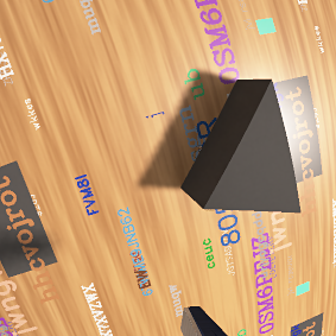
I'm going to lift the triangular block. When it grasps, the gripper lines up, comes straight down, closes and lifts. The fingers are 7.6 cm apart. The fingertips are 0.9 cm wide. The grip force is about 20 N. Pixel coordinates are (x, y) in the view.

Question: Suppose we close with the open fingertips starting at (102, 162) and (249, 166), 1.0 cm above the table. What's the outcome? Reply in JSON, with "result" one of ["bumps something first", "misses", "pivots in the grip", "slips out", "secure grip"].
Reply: {"result": "bumps something first"}
